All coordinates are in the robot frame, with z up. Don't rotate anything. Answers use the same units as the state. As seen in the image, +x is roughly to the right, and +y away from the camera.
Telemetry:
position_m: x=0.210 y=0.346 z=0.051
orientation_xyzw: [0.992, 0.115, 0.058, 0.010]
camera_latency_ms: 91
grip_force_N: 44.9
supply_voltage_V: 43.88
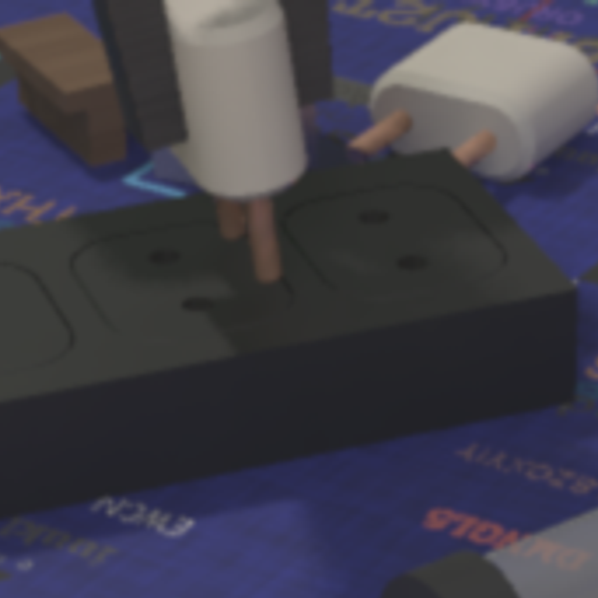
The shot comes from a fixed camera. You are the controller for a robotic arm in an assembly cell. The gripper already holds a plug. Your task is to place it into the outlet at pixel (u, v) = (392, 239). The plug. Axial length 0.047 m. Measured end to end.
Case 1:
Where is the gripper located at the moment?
x=0.210 y=0.346 z=0.051
